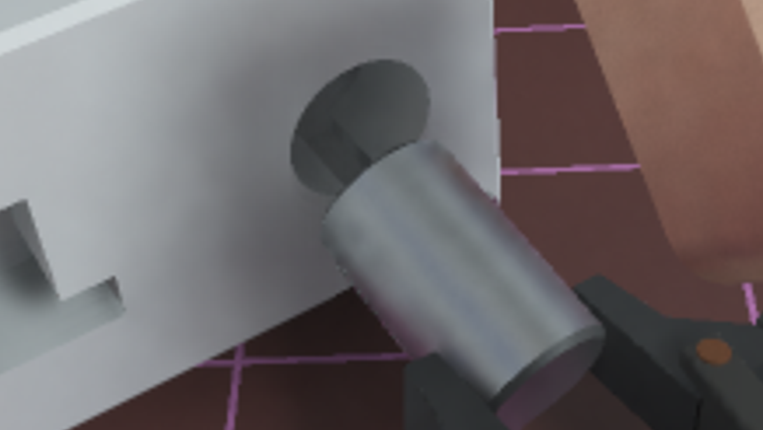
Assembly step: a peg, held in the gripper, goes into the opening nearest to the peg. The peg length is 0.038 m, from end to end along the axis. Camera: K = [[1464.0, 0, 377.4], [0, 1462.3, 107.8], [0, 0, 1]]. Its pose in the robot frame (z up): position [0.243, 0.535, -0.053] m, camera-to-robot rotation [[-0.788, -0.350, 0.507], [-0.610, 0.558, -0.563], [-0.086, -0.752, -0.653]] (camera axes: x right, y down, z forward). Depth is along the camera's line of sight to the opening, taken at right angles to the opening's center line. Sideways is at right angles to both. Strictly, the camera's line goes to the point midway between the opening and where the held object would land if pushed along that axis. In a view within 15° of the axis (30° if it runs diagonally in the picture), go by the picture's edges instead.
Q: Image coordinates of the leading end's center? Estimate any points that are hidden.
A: (380, 190)

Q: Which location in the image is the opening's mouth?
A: (361, 129)

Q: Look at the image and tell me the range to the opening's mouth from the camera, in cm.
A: 21.5 cm

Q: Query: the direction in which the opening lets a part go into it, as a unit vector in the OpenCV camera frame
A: [-0.51, -0.53, 0.68]

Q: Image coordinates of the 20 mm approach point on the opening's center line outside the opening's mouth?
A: (434, 207)

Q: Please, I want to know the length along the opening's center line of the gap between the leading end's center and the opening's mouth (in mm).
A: 4.3

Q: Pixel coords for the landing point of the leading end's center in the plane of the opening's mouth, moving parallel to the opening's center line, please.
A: (365, 174)

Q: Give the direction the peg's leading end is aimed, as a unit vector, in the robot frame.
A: [0.92, -0.26, 0.29]

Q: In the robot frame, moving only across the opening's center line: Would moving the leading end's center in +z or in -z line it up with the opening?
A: +z

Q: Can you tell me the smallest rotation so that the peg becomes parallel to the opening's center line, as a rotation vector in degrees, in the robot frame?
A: [6, 15, -5]

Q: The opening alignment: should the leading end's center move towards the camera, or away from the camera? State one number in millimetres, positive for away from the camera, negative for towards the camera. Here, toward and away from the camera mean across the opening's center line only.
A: -8.0

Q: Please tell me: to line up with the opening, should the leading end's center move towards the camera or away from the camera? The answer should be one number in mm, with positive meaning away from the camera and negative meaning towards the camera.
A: -8.0

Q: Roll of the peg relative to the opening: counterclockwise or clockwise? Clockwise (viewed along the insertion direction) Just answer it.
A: Clockwise

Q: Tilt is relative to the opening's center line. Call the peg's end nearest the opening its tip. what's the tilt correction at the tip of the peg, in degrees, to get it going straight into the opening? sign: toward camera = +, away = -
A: -17°

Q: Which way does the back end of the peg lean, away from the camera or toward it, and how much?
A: Away from the camera, 17 degrees.

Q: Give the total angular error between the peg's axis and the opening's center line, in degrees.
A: 17
